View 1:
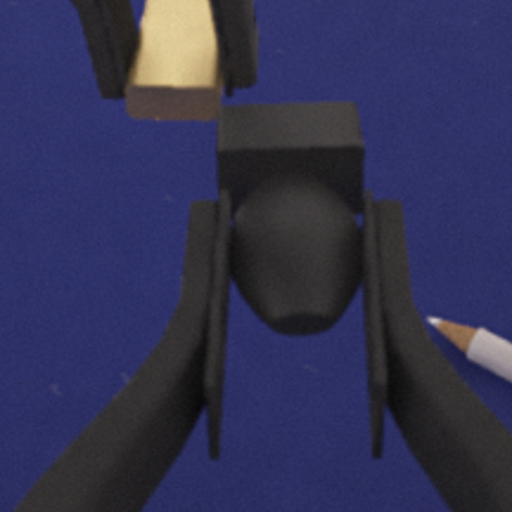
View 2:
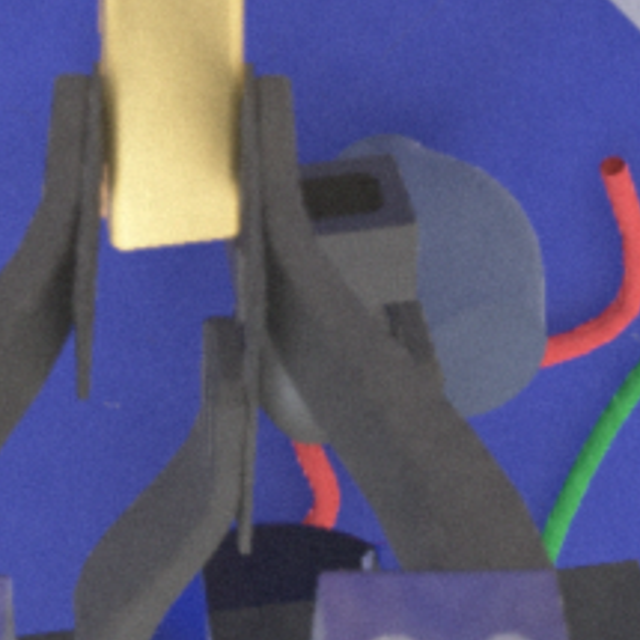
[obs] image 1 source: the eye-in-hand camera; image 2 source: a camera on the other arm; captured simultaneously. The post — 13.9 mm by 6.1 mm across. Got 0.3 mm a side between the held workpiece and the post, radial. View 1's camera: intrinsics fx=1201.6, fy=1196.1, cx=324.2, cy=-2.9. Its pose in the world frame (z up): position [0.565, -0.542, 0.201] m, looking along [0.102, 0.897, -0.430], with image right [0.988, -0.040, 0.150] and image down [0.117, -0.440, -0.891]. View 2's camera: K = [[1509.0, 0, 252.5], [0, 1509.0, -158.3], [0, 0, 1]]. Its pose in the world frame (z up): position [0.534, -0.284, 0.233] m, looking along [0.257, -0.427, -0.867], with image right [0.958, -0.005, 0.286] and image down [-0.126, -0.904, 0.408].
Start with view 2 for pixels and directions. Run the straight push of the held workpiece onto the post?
No. Swing the held workpiece's back end 3° to the left, pivoting on its leading end. Shift the held workpiece 15.8 mm to the left and 7.2 mm toward the viewer. Then push it straight on.

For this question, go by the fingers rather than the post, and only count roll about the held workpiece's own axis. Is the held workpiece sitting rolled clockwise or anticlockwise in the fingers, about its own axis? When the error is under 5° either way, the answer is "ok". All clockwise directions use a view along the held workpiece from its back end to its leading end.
ok

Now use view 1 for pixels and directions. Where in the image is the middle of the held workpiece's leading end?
(287, 136)

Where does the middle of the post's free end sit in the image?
(173, 102)

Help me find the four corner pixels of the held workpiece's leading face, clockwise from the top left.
(216, 104), (357, 99), (354, 168), (218, 173)

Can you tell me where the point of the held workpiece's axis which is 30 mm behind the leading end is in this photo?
(298, 277)

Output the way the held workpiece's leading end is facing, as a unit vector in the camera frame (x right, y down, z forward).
[-0.07, -0.49, 0.87]

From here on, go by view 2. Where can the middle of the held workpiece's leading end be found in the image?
(317, 198)

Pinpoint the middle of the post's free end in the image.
(173, 223)

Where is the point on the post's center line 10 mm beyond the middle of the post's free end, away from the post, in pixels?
(173, 293)

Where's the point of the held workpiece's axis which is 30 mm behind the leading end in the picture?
(320, 386)

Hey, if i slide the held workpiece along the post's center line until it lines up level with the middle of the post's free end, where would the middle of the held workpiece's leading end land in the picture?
(318, 182)

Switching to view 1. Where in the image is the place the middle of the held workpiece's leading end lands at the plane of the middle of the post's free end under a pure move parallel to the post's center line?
(287, 128)

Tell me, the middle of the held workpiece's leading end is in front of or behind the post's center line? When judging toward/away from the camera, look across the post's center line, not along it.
behind
